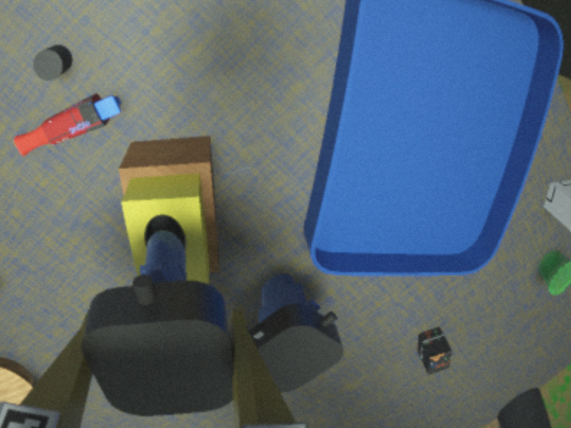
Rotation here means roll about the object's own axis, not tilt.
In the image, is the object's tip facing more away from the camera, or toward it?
Away

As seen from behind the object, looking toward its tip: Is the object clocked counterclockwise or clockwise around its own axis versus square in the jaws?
Counterclockwise
